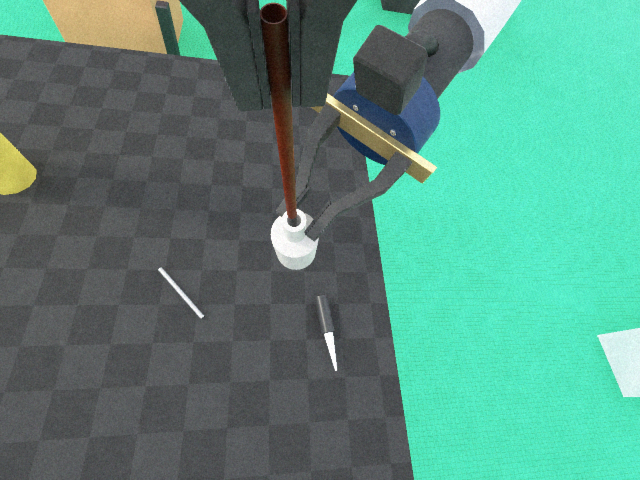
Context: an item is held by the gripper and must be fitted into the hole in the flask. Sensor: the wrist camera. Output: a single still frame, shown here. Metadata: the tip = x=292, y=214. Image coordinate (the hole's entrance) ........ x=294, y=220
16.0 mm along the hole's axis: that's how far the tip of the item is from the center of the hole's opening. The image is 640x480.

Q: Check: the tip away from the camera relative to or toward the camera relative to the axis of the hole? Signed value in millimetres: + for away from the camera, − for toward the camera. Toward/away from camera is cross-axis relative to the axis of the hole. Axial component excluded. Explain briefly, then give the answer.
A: Tip at x=292, y=214, hole at x=294, y=220
Gap along the axis ≈ 16.0 mm
Pushed straight in, it lands at x=292, y=221
Its miss has a component of 1.7 px toward the camera
Scale that way ≈ 1.37 px/mm
Offset = 1.7 / 1.37 = 1.2 mm
Answer: -1.2
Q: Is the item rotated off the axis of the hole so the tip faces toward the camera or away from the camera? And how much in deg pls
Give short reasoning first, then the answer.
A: If it were straight, the item would be seen about 19° from end-on
It's seen about 19° from end-on
Its rear end leans 19 - 19 = 0°
Answer: 0 degrees
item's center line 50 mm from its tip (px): x=288, y=180
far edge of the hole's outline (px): x=293, y=213
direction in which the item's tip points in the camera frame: [-0.03, 0.26, 0.97]
